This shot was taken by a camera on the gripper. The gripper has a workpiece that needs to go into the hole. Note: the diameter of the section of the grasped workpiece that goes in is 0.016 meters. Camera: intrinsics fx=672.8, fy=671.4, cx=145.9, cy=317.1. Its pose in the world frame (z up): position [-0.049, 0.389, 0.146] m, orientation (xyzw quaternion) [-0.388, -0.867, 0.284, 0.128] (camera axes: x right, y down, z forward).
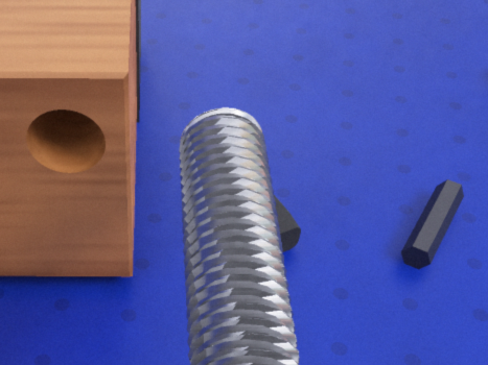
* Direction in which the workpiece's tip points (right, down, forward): [0.00, -0.81, 0.59]
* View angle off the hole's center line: 40°
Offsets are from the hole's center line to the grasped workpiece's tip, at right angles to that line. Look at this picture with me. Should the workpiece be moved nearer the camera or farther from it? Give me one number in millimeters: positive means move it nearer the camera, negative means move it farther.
-14.6 mm
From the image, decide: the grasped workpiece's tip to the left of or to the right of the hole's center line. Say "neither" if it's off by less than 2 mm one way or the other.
Right
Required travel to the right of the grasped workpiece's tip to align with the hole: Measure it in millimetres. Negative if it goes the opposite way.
-31.0
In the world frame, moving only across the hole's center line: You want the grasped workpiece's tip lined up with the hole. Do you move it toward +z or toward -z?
-z
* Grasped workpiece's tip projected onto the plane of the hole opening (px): [216, 88]
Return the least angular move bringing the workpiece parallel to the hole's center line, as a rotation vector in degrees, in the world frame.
[0, 0, 0]
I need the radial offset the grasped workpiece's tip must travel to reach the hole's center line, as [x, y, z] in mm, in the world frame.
[20.7, -23.5, -13.8]
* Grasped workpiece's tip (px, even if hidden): [221, 141]
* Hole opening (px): [66, 142]
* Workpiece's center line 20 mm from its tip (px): [229, 218]
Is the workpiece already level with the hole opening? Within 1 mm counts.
No
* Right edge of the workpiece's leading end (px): [260, 142]
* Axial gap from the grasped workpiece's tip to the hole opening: 16.3 mm
